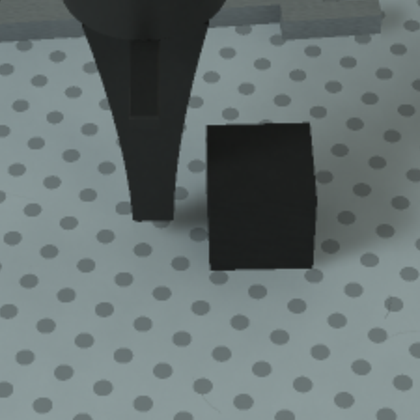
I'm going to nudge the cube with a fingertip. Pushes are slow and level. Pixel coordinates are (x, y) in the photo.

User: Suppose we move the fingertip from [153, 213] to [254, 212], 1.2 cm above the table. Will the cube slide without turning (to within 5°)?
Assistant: Yes
